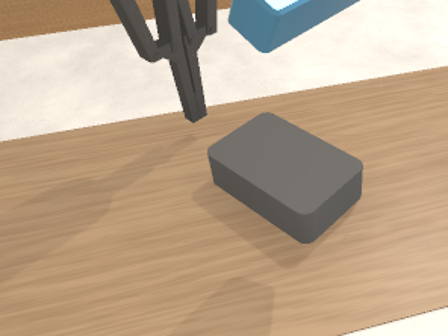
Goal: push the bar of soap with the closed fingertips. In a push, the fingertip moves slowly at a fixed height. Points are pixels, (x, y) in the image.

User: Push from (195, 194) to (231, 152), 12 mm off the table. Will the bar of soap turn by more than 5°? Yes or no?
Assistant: Yes
